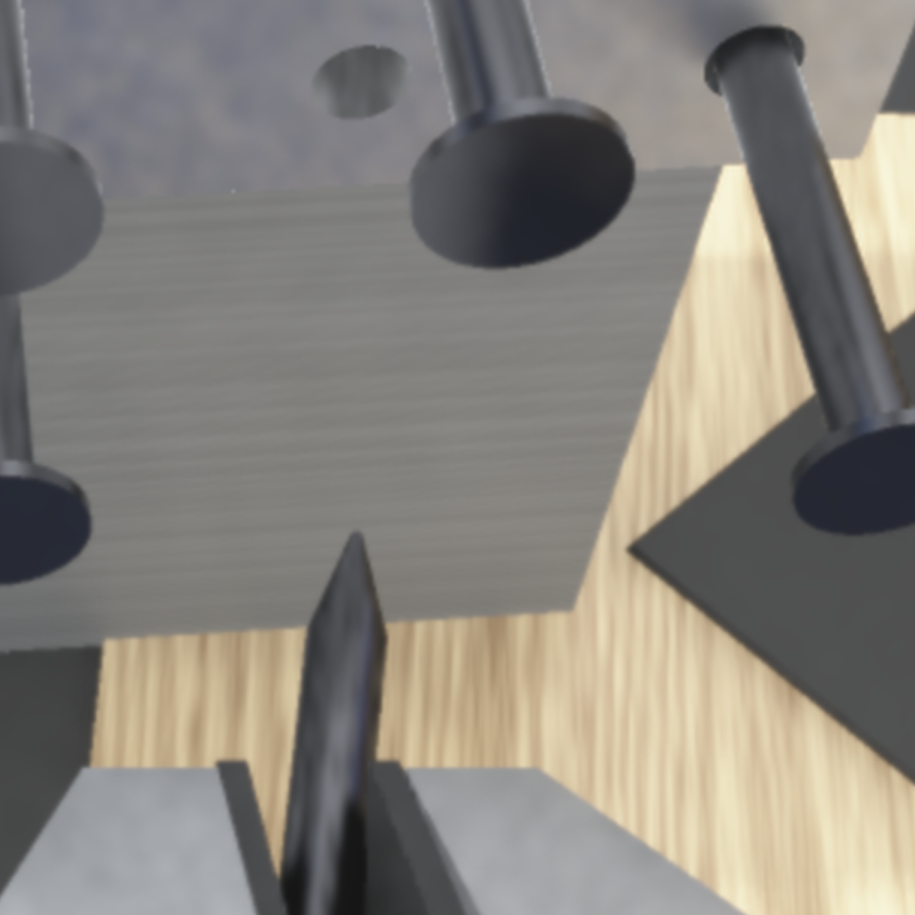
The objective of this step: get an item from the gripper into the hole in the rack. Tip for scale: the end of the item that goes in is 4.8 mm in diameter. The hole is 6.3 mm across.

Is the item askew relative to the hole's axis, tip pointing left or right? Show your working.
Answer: Tip at (356, 534)
20 mm back along its center line: (327, 830)
If it were straight, that would be at (408, 828)
The difference has a component of 79.8 px left
At about 18.11 px/mm, that's 79.8 / 18.11 = 4.4 mm
Its tail end leans asin(4.4 / 20) = 13° that way, so its tip points right
So: Right

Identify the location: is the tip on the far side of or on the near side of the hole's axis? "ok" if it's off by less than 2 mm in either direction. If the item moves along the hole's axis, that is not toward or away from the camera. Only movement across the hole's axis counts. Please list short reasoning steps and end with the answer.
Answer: Tip at (356, 534), hole at (361, 82)
Gap along the axis ≈ 28.3 mm
Pushed straight in, it lands at (295, 184)
Its miss has a component of 85.8 px to the far side
Scale that way ≈ 10.79 px/mm
Offset = 85.8 / 10.79 = 8.0 mm
So: Far side

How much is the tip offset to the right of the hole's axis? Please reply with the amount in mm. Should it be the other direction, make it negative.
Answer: -5.3
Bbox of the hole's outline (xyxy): [311, 45, 411, 119]
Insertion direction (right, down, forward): [-0.07, -0.84, 0.54]
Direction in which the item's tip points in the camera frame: [0.15, -0.85, 0.51]
